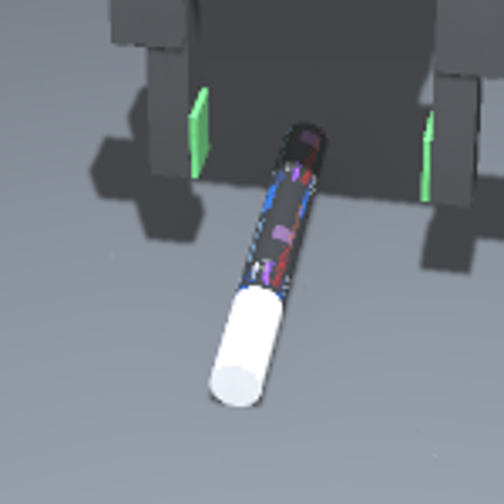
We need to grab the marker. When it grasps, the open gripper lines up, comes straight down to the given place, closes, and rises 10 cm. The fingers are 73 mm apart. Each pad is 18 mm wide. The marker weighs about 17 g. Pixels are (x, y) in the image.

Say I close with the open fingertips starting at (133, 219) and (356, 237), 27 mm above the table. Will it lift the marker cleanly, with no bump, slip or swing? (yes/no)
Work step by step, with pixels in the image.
Way in: clear.
Between the pads: nothing. They close 10 mm short of it.
Answer: no
